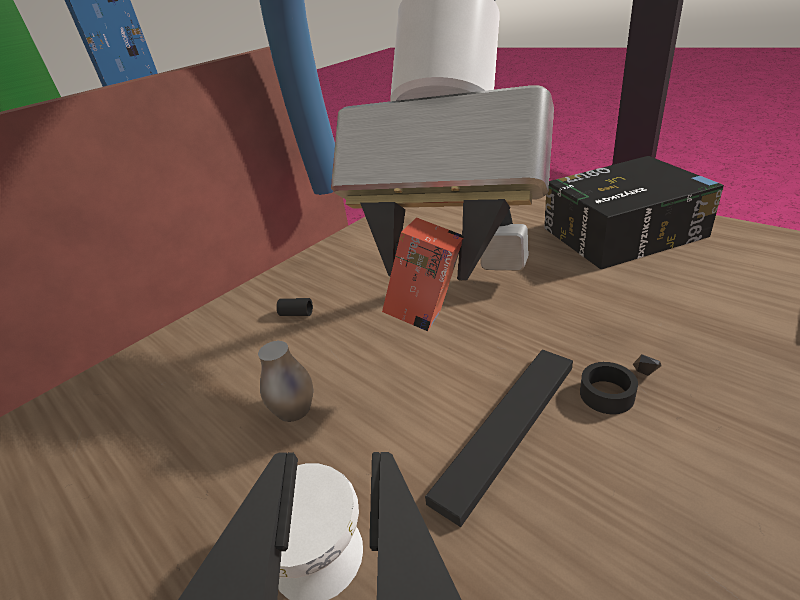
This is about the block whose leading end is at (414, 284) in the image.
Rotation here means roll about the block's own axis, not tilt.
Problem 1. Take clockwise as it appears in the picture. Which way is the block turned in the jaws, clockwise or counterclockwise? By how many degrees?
22 deg clockwise
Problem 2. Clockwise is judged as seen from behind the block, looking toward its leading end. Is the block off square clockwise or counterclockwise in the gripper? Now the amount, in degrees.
22 deg counterclockwise
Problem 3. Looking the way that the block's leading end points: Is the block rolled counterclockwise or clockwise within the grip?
counterclockwise
